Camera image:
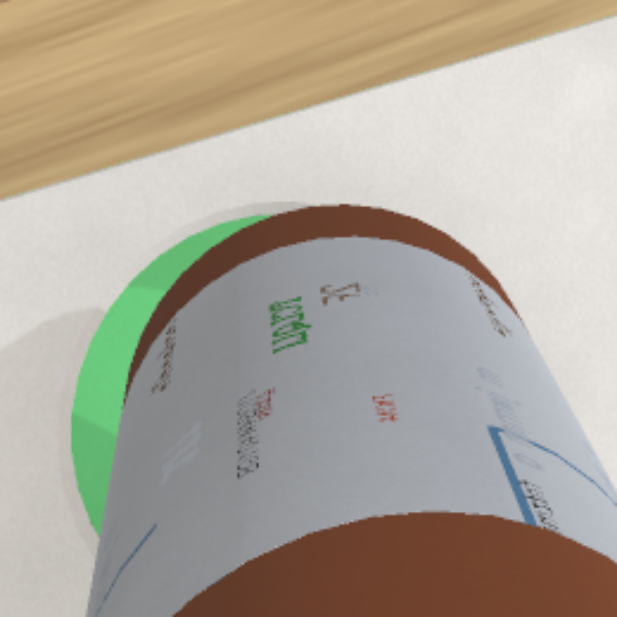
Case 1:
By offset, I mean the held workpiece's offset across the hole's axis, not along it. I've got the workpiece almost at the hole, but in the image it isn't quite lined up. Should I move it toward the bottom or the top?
bottom

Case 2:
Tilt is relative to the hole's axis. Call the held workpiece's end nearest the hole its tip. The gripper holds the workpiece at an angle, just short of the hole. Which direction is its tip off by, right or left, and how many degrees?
Right, 4 degrees

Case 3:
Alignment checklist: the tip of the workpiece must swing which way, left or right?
left

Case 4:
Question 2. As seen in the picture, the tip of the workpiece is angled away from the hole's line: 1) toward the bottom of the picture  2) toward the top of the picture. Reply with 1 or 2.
2

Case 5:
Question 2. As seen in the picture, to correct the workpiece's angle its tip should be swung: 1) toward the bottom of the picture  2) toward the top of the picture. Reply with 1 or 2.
1

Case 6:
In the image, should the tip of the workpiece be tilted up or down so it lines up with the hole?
down

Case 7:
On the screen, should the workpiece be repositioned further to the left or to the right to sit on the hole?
It should be repositioned further to the left.

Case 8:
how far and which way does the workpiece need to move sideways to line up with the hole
7.1 mm left
